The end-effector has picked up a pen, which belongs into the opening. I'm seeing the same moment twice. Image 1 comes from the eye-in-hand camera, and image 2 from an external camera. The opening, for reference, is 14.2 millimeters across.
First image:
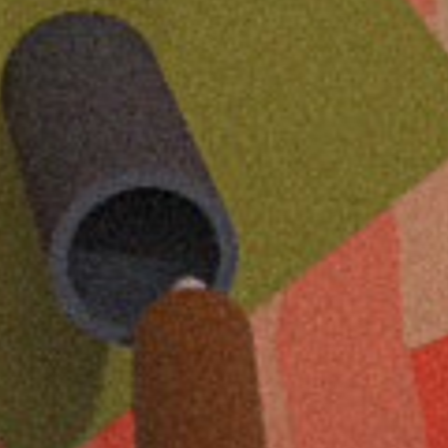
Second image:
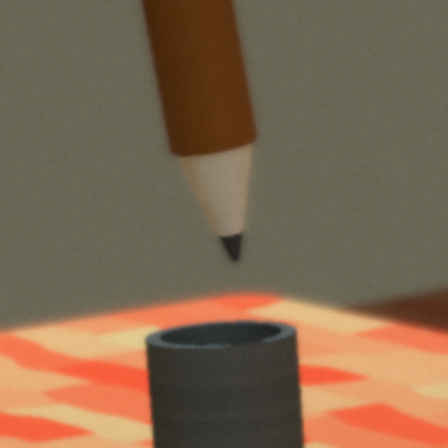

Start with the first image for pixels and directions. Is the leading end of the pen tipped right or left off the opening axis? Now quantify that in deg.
Right, 7 degrees

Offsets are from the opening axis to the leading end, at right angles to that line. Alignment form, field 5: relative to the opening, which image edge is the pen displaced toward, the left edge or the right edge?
Right edge

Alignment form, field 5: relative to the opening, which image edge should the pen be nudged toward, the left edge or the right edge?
Left edge

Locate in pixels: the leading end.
[188, 279]

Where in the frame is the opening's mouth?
[143, 259]

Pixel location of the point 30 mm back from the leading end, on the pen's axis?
[199, 428]

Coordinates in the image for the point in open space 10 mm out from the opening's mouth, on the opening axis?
[159, 301]

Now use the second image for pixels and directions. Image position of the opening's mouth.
[220, 334]

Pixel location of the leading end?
[235, 261]

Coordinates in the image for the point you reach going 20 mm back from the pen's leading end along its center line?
[203, 90]

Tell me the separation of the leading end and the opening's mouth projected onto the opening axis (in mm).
7.9 mm

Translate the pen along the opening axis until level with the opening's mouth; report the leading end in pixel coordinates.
[240, 329]

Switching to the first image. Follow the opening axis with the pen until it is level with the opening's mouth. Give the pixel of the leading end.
[174, 246]
